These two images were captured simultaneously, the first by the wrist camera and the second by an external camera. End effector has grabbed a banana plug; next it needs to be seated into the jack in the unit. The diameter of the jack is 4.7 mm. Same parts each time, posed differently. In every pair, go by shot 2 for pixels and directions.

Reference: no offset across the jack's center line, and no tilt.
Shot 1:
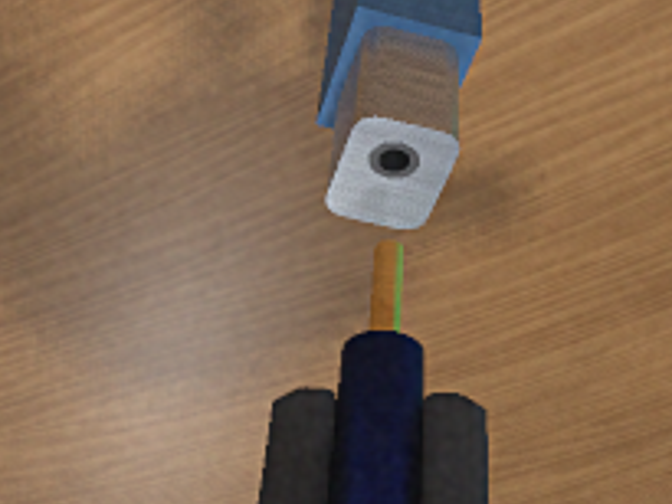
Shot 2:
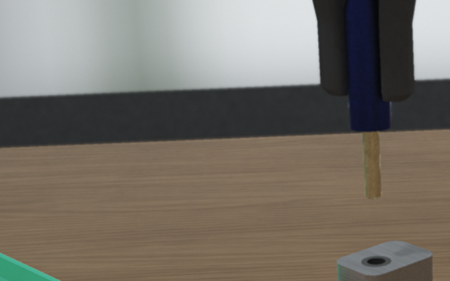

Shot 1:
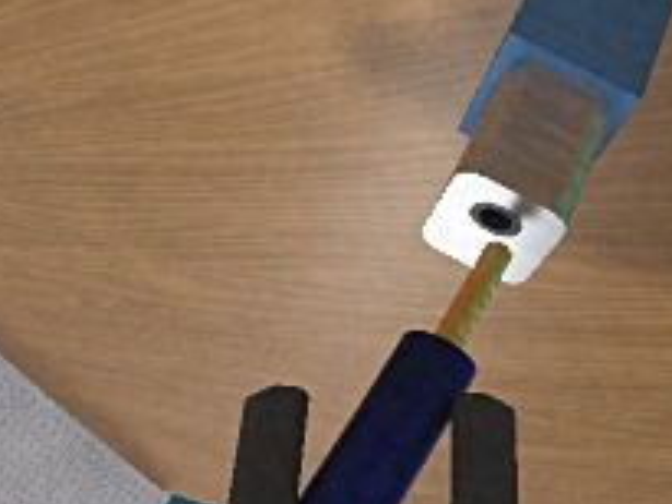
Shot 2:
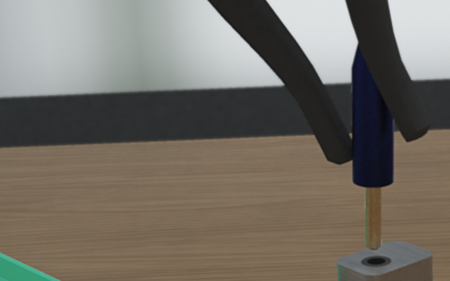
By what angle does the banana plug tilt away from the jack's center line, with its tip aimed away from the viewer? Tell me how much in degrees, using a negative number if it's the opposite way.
4
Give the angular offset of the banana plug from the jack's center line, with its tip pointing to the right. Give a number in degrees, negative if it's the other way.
-2
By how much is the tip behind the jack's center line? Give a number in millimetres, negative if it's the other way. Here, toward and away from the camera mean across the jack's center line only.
3
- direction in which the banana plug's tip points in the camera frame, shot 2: [0.01, 0.94, 0.34]

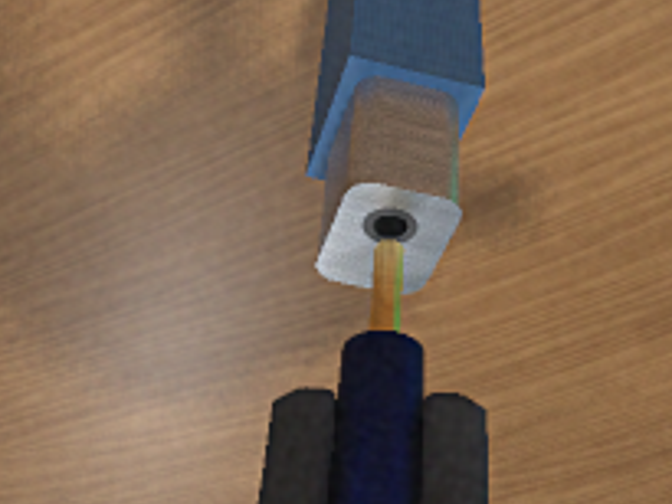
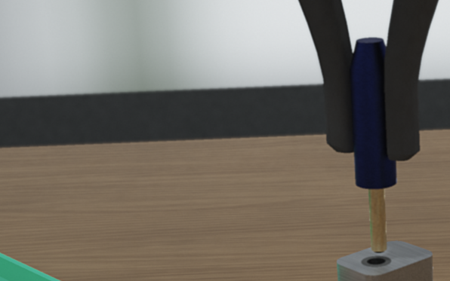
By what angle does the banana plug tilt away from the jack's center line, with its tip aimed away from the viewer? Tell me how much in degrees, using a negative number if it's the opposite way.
1
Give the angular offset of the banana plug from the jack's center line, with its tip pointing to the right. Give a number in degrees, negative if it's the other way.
0
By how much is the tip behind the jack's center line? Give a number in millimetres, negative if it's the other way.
1
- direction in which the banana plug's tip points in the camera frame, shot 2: [0.05, 0.95, 0.30]

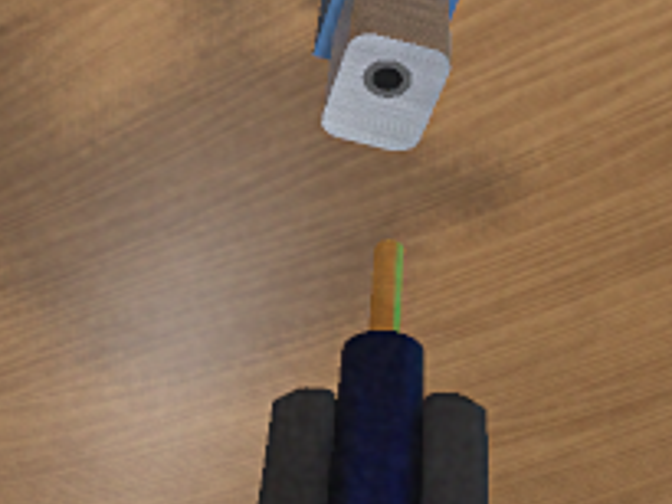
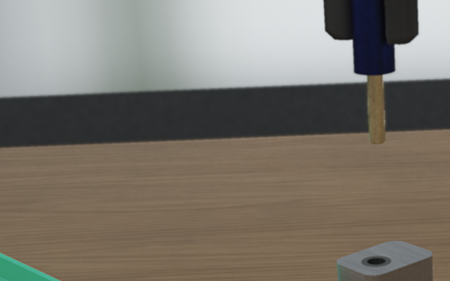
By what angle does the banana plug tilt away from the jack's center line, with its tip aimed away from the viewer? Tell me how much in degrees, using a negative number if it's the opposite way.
0
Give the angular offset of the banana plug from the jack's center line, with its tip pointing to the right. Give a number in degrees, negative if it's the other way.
0
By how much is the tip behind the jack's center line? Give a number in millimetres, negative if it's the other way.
5
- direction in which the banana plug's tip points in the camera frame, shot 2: [0.04, 0.96, 0.28]
